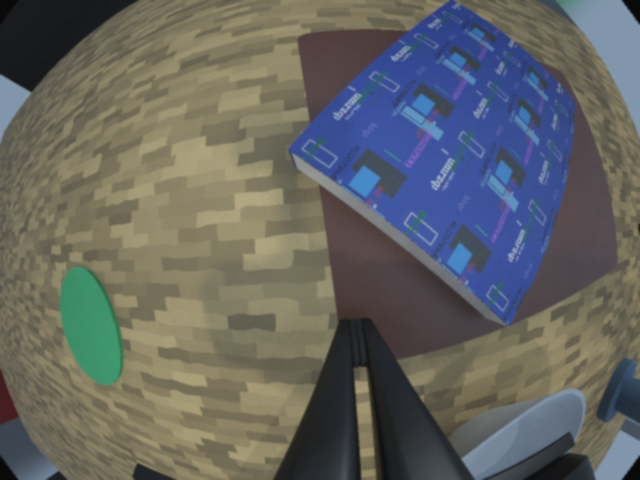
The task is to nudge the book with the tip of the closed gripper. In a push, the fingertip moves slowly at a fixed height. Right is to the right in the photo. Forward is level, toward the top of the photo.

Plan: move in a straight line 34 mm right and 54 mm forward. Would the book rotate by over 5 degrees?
No
